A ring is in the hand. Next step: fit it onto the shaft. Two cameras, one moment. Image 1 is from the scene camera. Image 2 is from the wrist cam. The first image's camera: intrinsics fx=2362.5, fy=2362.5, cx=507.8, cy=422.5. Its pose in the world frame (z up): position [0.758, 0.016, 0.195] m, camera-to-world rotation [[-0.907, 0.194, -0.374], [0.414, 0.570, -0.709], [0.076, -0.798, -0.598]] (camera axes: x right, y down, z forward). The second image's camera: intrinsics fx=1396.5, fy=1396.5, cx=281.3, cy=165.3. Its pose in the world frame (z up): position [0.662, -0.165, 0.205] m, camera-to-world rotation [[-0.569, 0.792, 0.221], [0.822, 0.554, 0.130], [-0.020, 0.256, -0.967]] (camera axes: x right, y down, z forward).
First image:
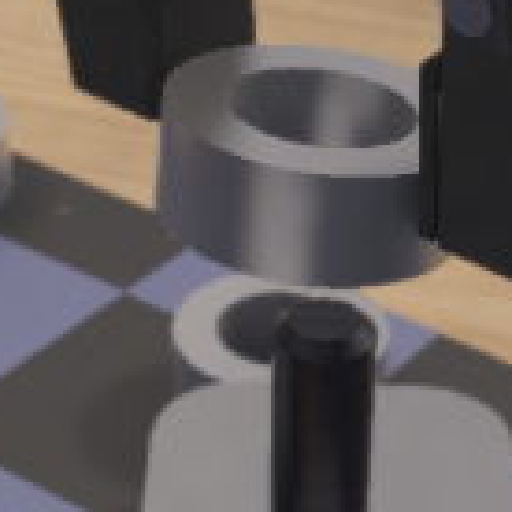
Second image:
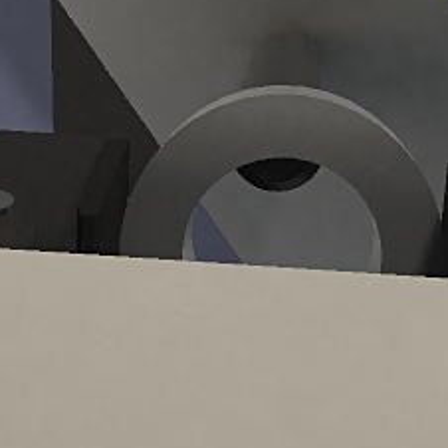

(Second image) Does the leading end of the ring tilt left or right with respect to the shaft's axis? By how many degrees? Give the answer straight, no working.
0°

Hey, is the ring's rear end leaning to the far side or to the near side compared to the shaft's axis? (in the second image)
Near side

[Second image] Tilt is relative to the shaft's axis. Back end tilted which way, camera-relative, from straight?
Toward the camera.

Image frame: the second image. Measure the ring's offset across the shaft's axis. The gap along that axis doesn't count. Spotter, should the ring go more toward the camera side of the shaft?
Yes

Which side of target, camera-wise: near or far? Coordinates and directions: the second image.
Far.

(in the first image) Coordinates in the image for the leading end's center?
(309,216)

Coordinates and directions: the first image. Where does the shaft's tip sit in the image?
(325,318)

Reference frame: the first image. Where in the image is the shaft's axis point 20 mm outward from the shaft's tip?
(332,126)

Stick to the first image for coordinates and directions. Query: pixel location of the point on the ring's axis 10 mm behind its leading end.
(322,109)

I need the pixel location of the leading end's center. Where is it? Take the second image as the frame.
(282,234)

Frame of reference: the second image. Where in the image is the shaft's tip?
(276,148)

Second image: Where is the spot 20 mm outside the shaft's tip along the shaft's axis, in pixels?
(271,206)

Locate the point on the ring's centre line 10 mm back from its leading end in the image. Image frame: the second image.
(281,255)

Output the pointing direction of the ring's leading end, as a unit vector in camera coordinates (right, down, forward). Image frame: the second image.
[0.01, -0.13, 0.99]

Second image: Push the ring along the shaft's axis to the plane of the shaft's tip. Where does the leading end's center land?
(285,192)

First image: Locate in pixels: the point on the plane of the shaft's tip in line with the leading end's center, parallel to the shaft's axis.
(305,344)

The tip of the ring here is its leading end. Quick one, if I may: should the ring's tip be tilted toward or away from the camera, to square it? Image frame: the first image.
Away
